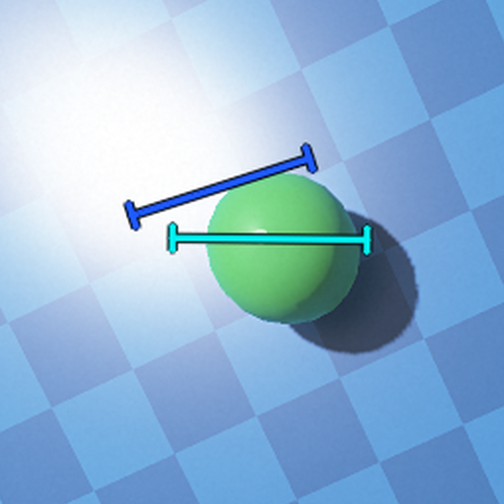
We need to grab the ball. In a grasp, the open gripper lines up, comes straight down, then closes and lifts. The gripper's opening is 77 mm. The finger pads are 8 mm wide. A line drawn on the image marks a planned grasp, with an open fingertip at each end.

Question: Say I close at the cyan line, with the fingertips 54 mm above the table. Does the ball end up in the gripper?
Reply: No.
